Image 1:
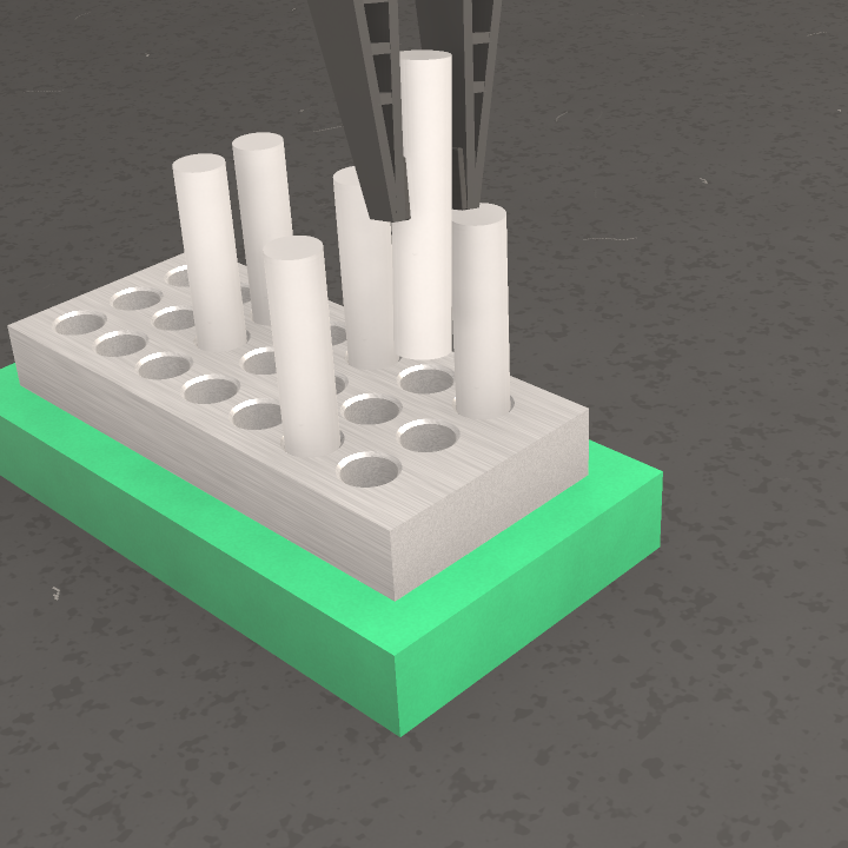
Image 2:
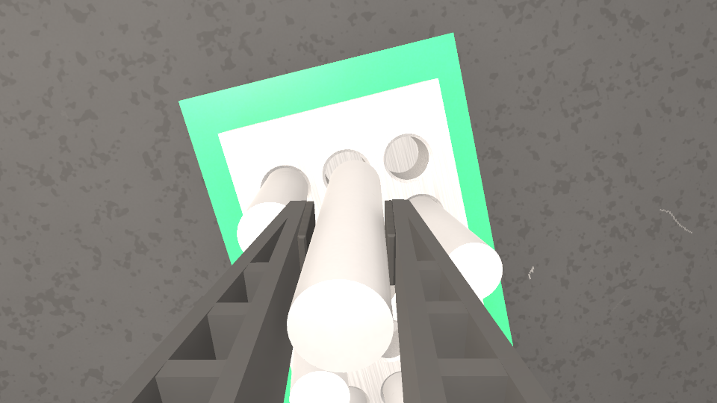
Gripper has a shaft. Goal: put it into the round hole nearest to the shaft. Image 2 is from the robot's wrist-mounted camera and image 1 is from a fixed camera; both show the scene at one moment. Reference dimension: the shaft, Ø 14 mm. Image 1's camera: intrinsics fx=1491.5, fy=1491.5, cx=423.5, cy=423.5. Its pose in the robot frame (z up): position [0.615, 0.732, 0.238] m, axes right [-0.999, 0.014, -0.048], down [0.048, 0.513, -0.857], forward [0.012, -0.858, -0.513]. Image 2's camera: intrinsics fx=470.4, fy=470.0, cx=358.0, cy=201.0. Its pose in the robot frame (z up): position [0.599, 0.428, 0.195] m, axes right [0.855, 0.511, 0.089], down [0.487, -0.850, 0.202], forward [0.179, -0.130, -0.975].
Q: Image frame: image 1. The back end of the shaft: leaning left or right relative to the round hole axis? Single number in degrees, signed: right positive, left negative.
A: 2.5

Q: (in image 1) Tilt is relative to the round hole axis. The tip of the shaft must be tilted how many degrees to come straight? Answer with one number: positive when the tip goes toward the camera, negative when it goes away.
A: -8.1°

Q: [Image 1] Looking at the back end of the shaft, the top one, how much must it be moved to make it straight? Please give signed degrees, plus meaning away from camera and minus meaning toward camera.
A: -8.1°

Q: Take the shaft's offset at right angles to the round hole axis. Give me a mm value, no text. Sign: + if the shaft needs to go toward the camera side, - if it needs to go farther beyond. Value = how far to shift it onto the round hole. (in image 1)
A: -0.7

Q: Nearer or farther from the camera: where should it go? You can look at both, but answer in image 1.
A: farther

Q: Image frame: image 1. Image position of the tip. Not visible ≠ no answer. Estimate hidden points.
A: (422, 349)

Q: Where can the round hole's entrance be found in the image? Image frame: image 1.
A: (427, 435)

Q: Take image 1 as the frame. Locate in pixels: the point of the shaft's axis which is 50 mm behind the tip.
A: (421, 143)

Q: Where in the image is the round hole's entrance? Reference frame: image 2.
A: (347, 174)

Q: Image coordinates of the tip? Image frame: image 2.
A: (354, 185)

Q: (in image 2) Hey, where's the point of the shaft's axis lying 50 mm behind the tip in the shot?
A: (346, 263)

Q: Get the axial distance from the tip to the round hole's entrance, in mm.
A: 24.6 mm

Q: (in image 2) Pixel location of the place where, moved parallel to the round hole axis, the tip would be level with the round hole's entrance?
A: (348, 172)

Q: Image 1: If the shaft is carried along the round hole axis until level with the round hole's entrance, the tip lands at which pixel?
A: (427, 436)

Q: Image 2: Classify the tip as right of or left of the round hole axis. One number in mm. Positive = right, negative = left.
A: 0.5

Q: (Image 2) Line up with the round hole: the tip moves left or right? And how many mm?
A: Left, 0.5 mm
